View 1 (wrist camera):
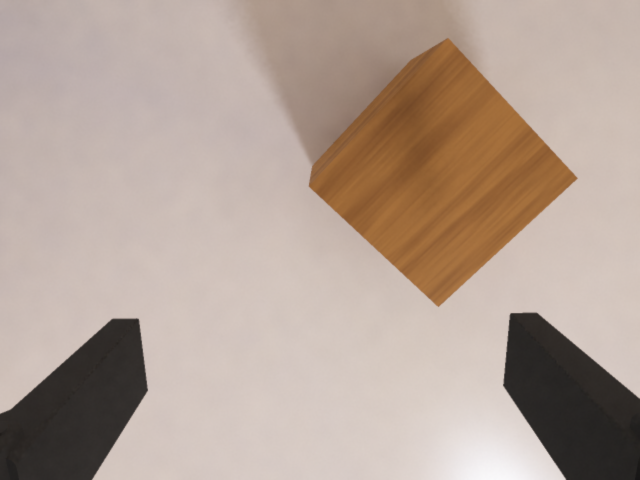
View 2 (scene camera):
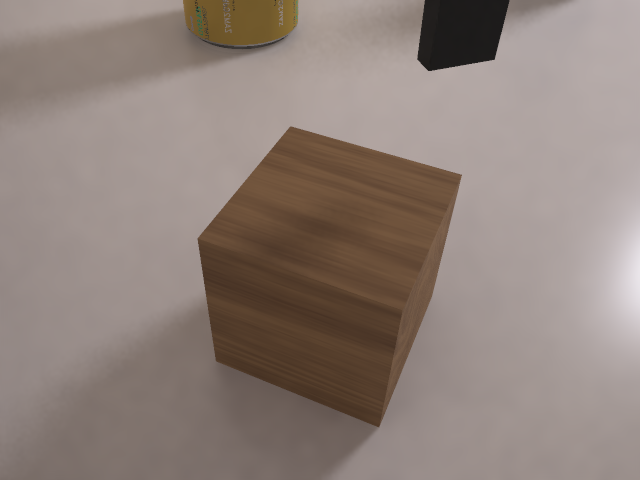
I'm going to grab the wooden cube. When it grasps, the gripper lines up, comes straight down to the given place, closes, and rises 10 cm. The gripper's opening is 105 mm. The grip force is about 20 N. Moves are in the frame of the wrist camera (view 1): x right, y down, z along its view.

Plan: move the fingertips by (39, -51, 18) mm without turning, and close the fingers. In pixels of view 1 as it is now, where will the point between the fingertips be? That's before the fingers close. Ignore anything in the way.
(441, 185)

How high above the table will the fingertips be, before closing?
68 mm

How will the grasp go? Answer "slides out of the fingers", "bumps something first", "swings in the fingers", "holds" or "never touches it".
never touches it
